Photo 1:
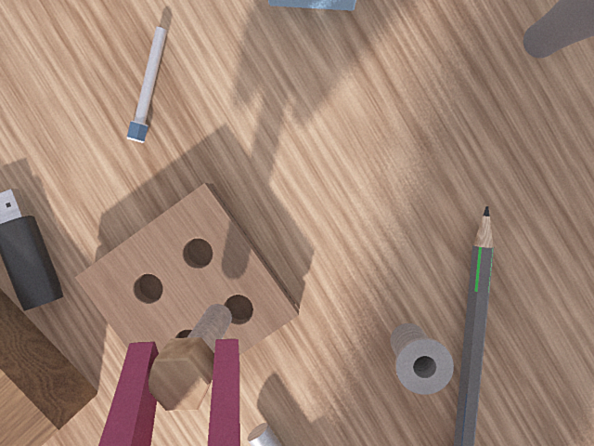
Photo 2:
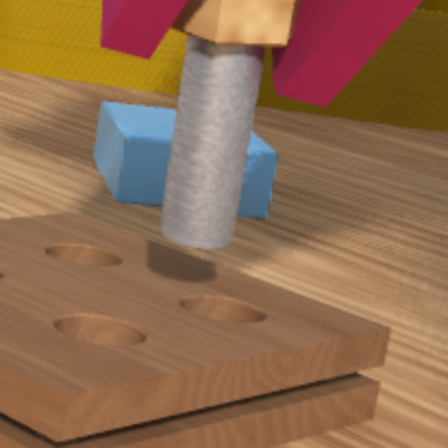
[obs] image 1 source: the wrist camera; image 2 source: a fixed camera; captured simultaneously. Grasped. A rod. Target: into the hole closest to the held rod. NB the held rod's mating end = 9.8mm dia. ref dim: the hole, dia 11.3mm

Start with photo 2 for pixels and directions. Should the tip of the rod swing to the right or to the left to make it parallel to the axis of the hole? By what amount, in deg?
0°
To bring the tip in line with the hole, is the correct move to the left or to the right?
right
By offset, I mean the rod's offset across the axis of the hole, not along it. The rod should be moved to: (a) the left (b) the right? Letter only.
b
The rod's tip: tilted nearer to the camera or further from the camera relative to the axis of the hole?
further
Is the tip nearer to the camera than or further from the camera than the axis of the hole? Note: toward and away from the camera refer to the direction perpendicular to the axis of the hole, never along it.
nearer
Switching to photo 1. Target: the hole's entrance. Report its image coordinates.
(238, 309)
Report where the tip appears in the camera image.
(218, 316)
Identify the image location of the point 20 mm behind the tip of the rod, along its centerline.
(200, 346)
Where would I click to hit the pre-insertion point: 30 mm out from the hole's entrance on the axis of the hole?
(220, 337)
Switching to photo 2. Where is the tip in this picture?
(195, 232)
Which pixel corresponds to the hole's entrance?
(222, 308)
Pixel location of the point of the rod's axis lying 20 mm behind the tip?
(218, 90)
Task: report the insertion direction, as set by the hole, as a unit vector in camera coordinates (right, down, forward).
[-0.12, 0.97, 0.23]
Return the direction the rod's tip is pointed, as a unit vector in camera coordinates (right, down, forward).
[-0.08, 0.92, 0.39]
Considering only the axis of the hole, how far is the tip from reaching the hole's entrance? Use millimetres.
10 mm
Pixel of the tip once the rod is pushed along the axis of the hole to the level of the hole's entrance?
(184, 304)
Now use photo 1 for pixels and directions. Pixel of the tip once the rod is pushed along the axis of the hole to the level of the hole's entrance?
(224, 308)
